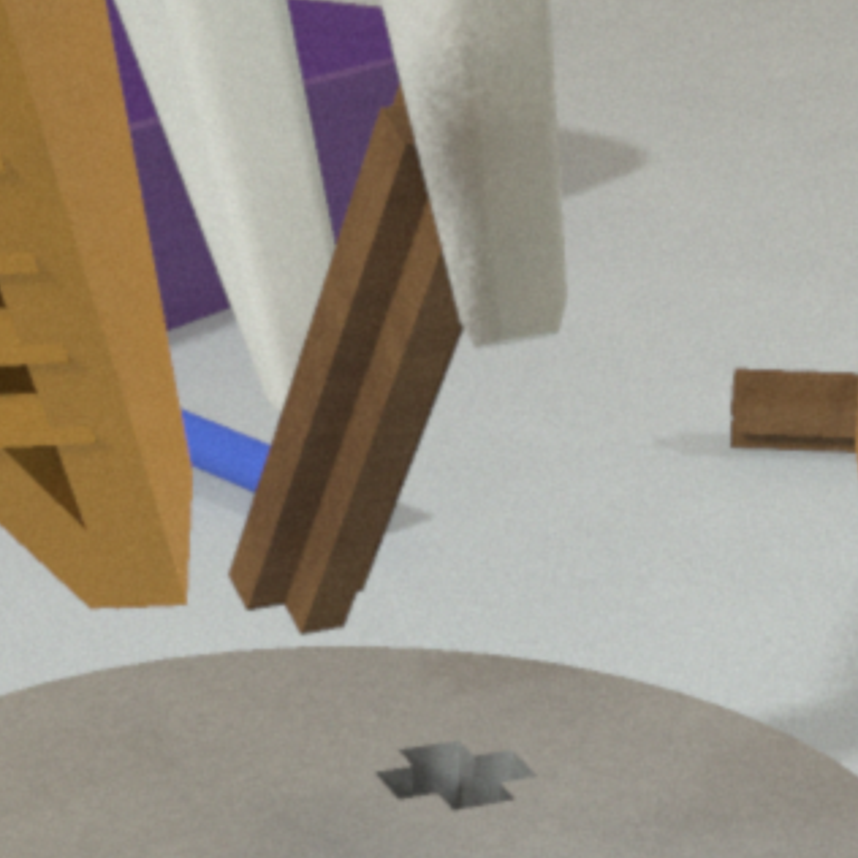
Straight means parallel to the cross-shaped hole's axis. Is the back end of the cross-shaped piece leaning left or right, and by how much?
Right, 15°
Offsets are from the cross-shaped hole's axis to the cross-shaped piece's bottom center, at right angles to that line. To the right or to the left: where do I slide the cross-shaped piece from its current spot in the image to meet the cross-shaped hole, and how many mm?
To the right, 9.3 mm
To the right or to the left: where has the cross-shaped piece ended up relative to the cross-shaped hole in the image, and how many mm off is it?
To the left, 9.3 mm
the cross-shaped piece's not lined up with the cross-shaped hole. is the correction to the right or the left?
to the right
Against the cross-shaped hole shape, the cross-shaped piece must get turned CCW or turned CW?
CW
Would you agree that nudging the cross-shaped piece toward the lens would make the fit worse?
No
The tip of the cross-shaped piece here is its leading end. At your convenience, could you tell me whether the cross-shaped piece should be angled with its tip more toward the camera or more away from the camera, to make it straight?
Toward
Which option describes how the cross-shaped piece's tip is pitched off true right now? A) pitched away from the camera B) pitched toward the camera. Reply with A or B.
A
